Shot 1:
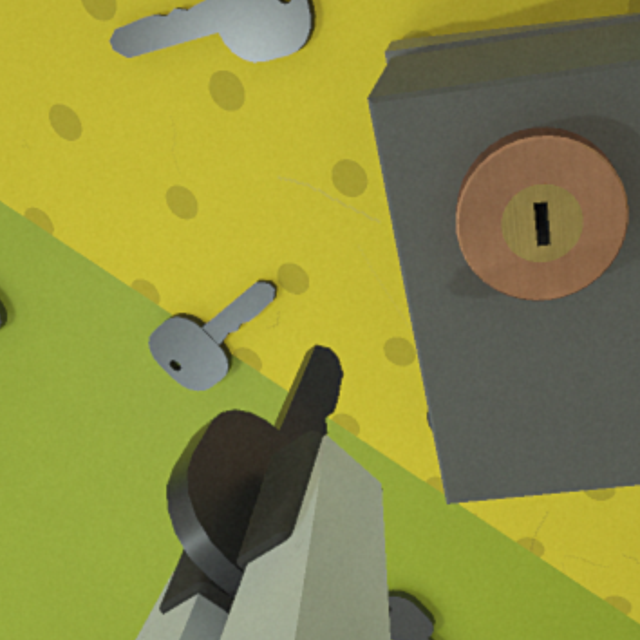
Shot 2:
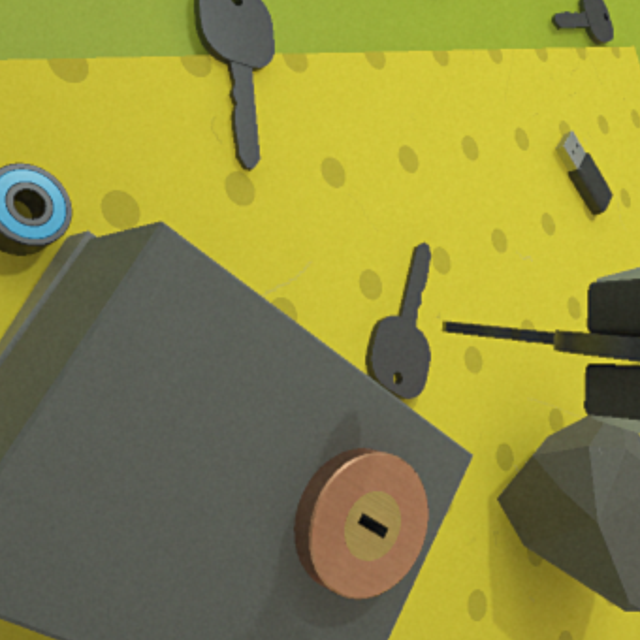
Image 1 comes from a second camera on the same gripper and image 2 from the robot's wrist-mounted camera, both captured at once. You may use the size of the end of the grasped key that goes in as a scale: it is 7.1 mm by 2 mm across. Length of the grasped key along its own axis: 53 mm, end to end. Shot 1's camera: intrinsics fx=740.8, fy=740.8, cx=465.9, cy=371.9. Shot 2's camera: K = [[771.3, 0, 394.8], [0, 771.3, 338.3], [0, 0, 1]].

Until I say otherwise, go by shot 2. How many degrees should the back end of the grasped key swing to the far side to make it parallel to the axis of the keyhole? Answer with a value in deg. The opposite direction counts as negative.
-4

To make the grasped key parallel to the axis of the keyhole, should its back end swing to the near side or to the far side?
near side

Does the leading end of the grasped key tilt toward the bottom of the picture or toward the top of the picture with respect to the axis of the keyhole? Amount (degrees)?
3° up

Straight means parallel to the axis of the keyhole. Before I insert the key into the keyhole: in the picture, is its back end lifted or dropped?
Dropped

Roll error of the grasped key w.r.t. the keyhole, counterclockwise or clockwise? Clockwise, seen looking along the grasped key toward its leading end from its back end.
counterclockwise

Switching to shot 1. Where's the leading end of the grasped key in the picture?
[329, 355]

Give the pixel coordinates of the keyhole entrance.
[542, 224]

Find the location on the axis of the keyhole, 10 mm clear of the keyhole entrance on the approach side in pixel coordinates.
[547, 247]

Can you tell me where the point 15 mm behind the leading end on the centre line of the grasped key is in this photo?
[312, 401]

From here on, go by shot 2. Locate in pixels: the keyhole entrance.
[373, 525]

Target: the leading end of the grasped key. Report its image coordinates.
[446, 326]

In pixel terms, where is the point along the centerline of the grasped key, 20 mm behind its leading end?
[532, 335]

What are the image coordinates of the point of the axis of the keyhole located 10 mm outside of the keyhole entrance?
[406, 538]

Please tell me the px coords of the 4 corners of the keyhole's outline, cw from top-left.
[362, 512], [389, 528], [383, 539], [357, 523]

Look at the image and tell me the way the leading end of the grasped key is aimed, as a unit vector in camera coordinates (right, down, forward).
[-0.65, -0.09, 0.76]

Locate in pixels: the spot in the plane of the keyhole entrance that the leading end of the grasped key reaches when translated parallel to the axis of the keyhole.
[410, 325]

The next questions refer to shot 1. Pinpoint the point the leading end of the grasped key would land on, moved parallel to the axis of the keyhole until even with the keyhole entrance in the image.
[339, 324]
